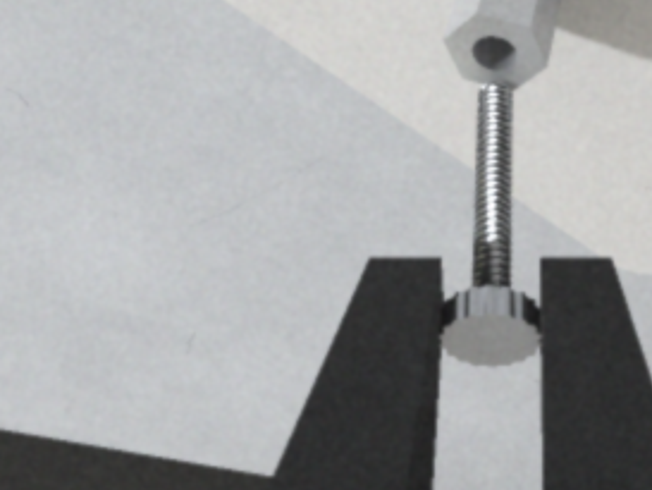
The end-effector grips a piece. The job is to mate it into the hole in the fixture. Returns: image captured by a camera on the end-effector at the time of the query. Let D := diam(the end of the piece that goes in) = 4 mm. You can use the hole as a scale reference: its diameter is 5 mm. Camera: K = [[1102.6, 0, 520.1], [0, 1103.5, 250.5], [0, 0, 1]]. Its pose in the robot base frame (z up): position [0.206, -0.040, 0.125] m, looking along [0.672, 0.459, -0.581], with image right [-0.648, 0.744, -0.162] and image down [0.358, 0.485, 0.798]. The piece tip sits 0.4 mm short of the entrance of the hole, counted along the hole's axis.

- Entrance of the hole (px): [495, 53]
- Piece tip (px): [495, 93]
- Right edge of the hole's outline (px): [517, 59]
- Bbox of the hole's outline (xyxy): [472, 36, 518, 71]
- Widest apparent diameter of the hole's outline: 47 px
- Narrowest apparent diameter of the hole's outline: 33 px
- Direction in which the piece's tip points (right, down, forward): [0.00, -0.81, 0.59]
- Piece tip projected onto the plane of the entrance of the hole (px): [495, 90]
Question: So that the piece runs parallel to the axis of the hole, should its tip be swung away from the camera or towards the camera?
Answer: Towards
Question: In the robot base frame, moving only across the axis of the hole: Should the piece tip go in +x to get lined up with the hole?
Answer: No
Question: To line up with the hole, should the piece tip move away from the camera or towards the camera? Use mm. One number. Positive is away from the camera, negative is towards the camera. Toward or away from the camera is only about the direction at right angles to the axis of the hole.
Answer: -5.4
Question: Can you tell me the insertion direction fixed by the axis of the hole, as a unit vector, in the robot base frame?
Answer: [0.00, 0.00, -1.00]
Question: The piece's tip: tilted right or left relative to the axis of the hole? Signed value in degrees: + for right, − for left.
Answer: -9.1
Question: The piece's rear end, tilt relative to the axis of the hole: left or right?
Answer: Right
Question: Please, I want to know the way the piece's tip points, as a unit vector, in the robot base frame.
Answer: [0.11, -0.12, -0.99]
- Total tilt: 9.3 degrees
